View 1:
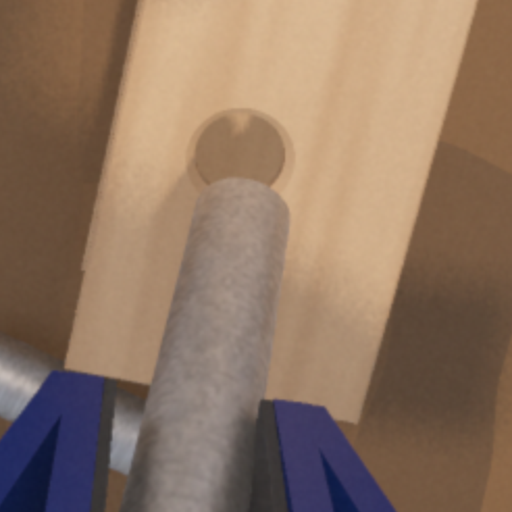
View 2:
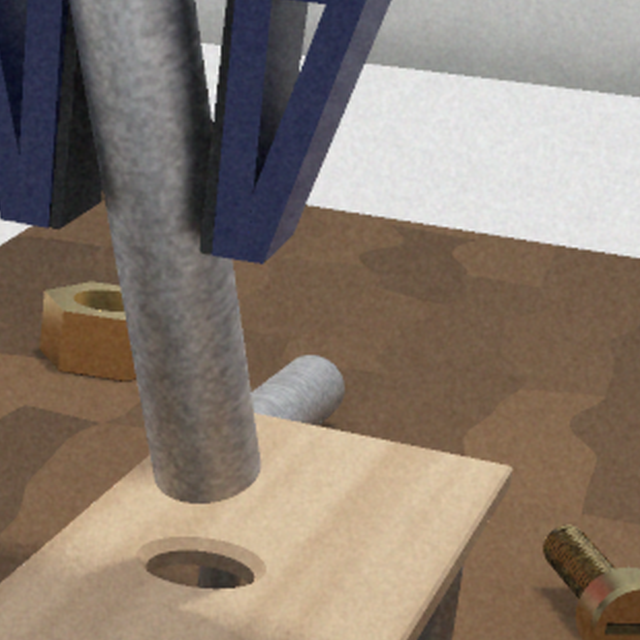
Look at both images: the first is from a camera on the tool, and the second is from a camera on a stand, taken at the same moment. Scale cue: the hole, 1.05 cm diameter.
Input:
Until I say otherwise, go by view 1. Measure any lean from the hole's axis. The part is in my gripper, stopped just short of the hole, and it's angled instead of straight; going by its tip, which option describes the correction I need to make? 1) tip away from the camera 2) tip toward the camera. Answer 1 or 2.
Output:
1
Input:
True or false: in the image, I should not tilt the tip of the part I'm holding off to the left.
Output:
False
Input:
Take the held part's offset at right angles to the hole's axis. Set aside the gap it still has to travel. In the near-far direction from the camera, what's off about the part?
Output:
It's too far from the camera.
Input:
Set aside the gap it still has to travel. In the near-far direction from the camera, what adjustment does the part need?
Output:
Move it nearer the camera.
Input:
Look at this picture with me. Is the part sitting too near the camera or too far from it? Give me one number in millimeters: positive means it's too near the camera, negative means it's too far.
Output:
-1.7 mm
